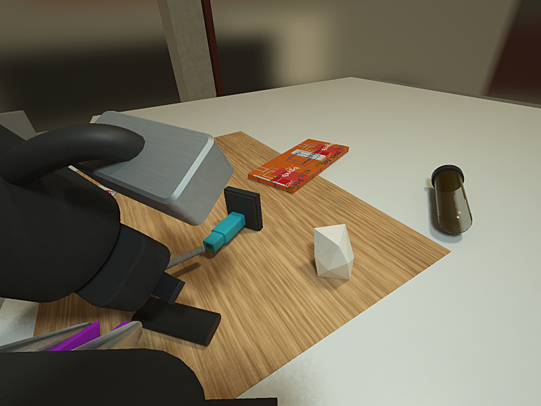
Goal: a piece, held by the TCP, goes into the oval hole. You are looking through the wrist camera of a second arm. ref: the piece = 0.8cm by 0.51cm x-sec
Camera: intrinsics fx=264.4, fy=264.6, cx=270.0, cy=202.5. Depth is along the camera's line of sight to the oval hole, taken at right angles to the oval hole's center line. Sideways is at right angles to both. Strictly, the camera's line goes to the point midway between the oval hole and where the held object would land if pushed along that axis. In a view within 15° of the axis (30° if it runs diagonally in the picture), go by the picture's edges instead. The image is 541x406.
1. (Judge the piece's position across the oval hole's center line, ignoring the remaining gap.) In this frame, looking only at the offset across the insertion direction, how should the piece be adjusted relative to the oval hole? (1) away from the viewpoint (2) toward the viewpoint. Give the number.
1

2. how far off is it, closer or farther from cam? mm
closer, 6.6 mm

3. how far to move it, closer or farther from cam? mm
farther, 6.6 mm

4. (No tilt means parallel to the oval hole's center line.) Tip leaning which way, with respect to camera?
Toward the camera.

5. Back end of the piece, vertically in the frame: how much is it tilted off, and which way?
19°, up

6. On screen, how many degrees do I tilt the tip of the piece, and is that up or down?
19°, up

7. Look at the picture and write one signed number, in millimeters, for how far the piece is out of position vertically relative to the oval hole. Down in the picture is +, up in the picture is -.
-2.1 mm

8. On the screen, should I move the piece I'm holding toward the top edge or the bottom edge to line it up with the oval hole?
bottom

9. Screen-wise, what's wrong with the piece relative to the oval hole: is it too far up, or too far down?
It's too far up on the screen.
